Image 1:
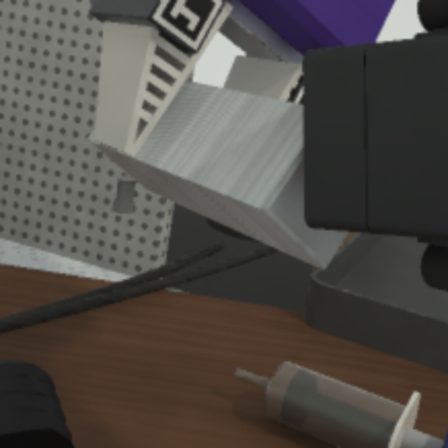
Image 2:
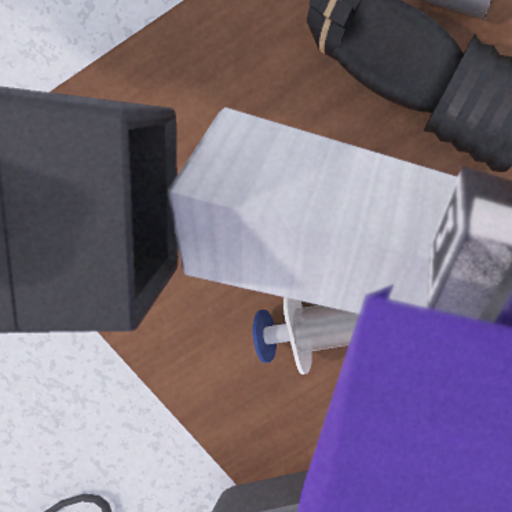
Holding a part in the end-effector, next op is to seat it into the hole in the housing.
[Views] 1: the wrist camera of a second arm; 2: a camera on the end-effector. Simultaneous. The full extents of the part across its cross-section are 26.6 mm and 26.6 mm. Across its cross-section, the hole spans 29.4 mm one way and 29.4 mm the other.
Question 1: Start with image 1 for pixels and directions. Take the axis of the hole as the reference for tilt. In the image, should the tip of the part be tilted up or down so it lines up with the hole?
up
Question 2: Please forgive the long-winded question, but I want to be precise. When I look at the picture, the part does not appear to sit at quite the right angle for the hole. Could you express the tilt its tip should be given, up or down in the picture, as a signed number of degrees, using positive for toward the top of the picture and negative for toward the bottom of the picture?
+11.0°
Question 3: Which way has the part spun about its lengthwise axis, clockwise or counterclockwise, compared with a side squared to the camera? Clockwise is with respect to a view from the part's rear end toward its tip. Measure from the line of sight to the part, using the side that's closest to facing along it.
Counterclockwise
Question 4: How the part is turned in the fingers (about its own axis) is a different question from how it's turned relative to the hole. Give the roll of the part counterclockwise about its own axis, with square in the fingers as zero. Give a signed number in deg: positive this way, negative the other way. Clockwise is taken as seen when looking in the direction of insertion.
+10.9
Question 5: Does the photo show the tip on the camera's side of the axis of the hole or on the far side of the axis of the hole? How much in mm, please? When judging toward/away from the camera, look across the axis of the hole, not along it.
1 mm to the camera's side
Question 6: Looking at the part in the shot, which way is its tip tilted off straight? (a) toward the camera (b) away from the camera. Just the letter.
a
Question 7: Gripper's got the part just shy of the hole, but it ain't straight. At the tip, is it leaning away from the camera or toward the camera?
Toward
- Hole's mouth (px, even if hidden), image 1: (352, 138)
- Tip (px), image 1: (329, 193)
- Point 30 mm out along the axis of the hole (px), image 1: (251, 139)
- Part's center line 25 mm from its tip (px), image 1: (260, 170)
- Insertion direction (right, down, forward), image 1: [0.81, -0.02, -0.59]
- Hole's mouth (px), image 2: (157, 207)
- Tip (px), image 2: (200, 191)
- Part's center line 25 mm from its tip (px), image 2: (315, 221)
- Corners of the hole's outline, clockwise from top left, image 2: (131, 131), (173, 124), (175, 258), (138, 309)
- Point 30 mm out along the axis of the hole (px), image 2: (320, 217)
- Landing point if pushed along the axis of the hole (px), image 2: (171, 188)
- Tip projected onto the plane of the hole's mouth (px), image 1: (349, 194)
